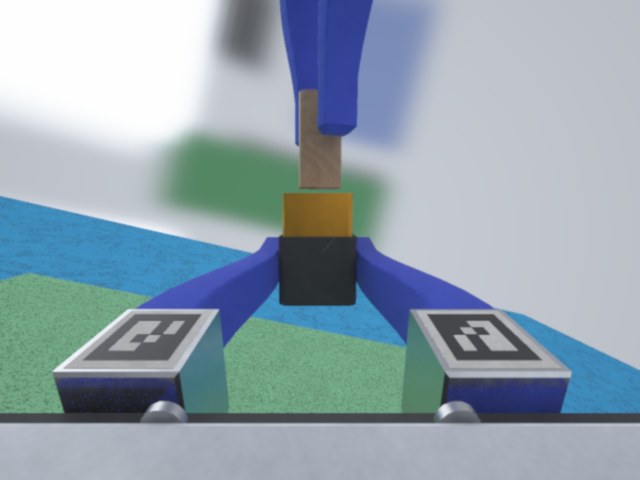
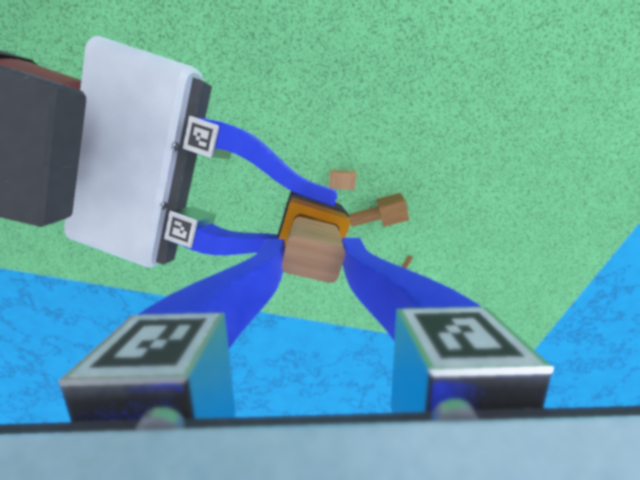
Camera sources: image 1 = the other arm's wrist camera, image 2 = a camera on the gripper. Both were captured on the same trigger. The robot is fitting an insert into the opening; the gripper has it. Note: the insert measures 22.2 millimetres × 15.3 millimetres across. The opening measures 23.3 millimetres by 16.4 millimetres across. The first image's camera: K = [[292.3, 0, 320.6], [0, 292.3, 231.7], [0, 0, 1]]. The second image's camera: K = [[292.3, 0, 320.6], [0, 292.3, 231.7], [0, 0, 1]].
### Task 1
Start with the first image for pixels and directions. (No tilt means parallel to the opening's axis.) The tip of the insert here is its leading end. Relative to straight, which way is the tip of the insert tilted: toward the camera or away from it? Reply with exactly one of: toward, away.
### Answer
away
